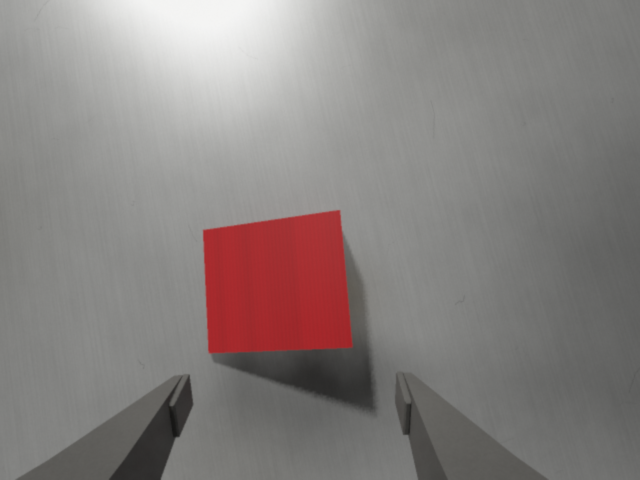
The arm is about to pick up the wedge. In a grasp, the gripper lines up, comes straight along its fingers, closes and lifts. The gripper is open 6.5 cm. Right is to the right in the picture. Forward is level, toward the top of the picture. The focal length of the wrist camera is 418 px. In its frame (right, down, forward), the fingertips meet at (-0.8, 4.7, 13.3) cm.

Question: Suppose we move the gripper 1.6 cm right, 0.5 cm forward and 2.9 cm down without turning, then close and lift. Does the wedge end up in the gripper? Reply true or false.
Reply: false

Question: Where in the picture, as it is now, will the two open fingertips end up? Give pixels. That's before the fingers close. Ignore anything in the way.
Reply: (256, 359) and (422, 357)

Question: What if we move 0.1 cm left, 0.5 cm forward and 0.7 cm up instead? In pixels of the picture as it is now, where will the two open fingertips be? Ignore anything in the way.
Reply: (181, 377) and (394, 375)

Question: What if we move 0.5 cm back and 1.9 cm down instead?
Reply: (207, 391) and (386, 389)

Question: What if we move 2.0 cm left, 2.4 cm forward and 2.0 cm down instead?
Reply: (159, 310) and (331, 308)
